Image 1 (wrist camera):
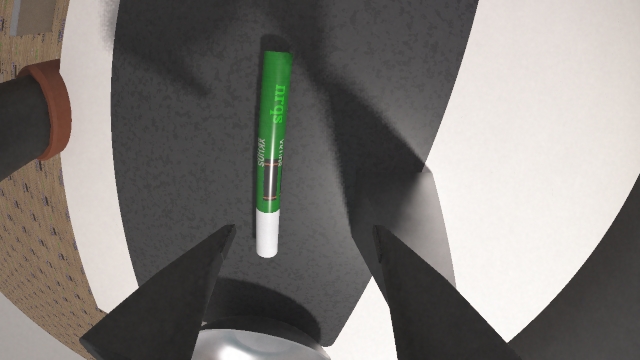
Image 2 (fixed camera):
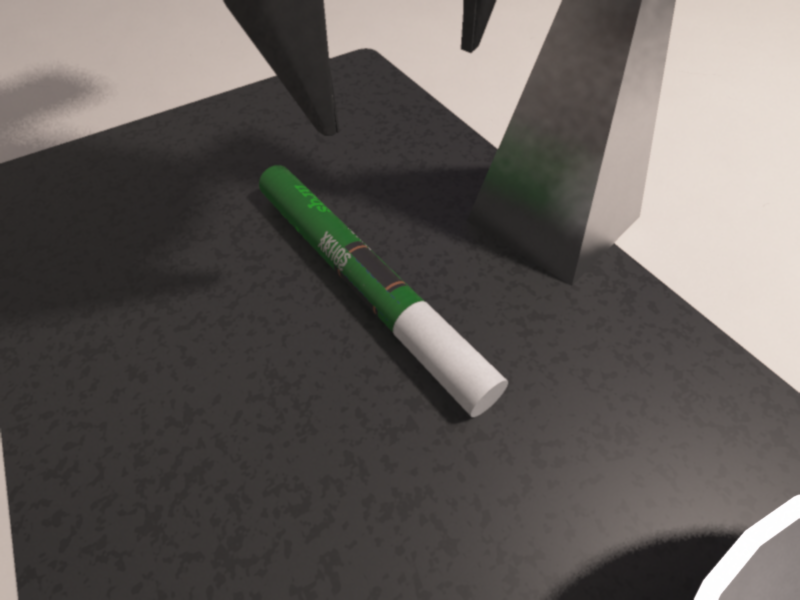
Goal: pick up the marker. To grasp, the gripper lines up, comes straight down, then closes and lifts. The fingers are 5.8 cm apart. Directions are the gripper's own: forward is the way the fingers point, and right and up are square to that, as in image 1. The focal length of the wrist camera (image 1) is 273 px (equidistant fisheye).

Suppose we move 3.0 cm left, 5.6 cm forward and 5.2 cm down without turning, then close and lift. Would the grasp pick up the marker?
No

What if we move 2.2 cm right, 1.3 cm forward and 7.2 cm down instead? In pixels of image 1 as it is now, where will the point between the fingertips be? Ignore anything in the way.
[346, 308]

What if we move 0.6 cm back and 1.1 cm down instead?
[303, 258]

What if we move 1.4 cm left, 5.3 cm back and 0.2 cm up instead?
[237, 334]

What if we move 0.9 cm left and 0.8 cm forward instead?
[284, 218]

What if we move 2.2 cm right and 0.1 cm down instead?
[355, 230]

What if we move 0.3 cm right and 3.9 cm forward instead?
[313, 186]

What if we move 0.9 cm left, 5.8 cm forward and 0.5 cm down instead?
[295, 177]
